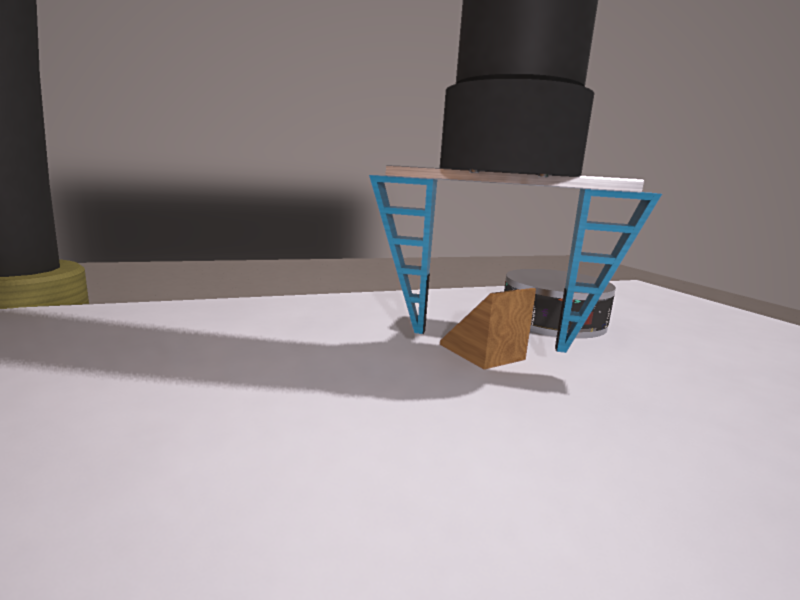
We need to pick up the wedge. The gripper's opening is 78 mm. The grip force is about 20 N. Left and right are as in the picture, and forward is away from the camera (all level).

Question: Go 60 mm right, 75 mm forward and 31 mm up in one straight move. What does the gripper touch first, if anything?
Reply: Nothing
